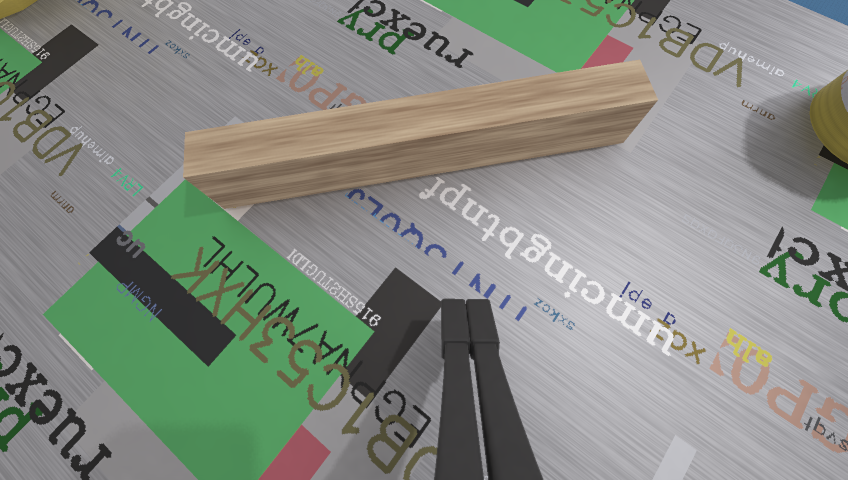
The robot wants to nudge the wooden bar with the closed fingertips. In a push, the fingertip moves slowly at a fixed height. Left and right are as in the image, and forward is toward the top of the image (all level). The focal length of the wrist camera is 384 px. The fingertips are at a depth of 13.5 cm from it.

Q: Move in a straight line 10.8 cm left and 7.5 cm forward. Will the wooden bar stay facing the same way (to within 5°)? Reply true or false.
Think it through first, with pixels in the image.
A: The push goes from (465, 307) to (204, 131).
In the image, it goes mostly left.
The center of mass is at (421, 138). Projected to the push's height, it's at (421, 128).
The push's line passes below the center of mass.
Pushing left, below the center of mass, turns it clockwise.
Answer: false
